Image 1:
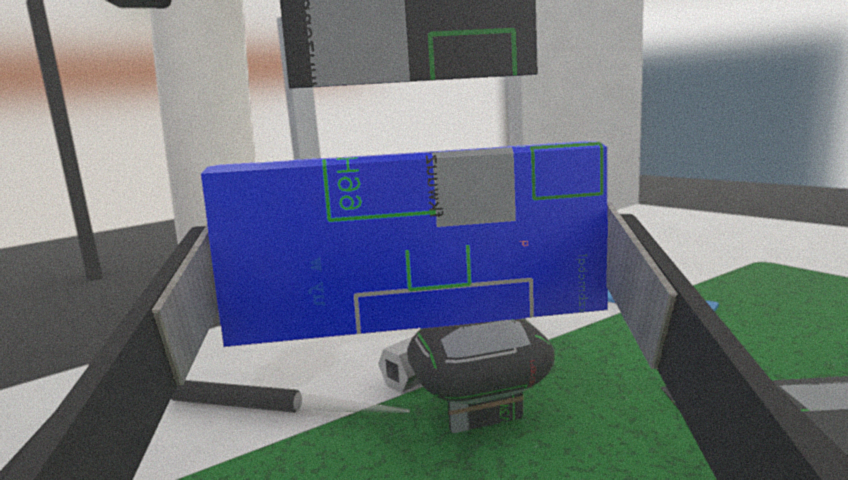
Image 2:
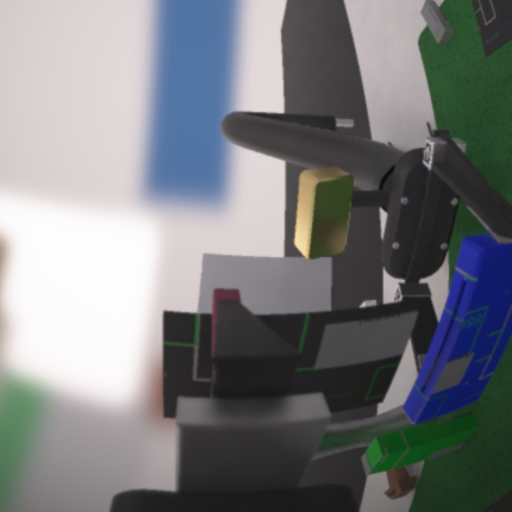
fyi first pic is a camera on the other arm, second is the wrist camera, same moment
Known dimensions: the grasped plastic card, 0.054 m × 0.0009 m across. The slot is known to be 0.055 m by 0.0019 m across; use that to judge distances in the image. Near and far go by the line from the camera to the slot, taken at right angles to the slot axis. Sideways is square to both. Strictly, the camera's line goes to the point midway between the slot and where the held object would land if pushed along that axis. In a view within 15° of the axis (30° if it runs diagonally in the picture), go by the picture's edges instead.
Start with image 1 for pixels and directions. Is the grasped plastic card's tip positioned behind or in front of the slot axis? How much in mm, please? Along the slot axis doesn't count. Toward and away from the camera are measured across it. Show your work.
Image 1: leading end at (415, 81), slot at (397, 153)
Image 2: leading end at (402, 355), slot at (443, 342)
Let g be the gap along the axis, d the offset away from image 1's camera, and s the offset to the right in image 1
s ≈ 5.1 mm
In image 1 it looks 15.1 mm out along the axis: 1.0 g + 0.03 d = 15.1
In image 2 it looks 0.7 mm across the axis (down is positive): 0.77 d + 0.64 s = 0.7
Solving: g = 15.2 mm, d = -3.3 mm
So: in front, 3.3 mm

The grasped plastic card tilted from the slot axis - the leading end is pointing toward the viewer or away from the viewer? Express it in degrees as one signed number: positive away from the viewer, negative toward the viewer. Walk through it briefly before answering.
Leading end at (415, 81)
10 mm back along its center line: (412, 33)
If it were straight, that would be at (413, 33)
The difference has a component of 0.0 px toward the viewer
At about 0.87 px/mm, that's 0.0 / 0.87 = 0.0 mm
Its tail end leans asin(0.0 / 10) = 0° that way
So: 0
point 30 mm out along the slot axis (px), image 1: (387, 14)
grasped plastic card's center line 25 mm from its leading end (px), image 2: (341, 367)
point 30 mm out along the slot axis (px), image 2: (375, 360)
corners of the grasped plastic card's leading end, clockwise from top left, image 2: (420, 300), (422, 301), (384, 400), (383, 399)
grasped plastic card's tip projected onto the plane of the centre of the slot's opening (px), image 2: (434, 347)
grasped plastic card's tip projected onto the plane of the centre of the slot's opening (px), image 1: (420, 152)
